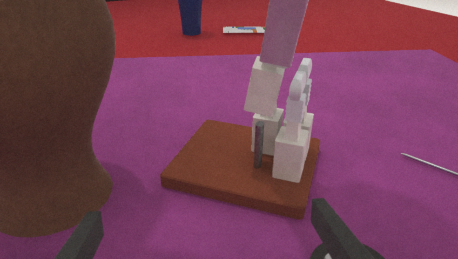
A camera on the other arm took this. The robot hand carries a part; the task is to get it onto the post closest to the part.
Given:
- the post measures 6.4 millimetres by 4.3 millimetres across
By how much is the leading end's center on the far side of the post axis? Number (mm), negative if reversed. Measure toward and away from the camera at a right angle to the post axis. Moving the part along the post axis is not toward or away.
1.2
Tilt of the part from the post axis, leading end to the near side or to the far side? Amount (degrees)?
2.0° to the far side
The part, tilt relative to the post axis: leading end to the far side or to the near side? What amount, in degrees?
2.0° to the far side
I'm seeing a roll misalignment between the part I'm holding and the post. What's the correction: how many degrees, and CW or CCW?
7.5° CW
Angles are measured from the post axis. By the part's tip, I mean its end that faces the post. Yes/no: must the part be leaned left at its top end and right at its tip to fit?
yes
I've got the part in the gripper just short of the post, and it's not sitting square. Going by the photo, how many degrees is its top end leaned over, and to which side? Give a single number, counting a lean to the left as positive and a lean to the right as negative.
-9.0°
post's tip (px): (259, 123)
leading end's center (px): (259, 106)
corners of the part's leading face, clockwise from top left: (248, 96), (275, 102), (272, 117), (243, 110)
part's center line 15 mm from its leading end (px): (265, 81)
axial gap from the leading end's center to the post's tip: 9.8 mm
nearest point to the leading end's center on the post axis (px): (260, 107)
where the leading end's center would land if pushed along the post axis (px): (258, 122)
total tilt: 9.2°
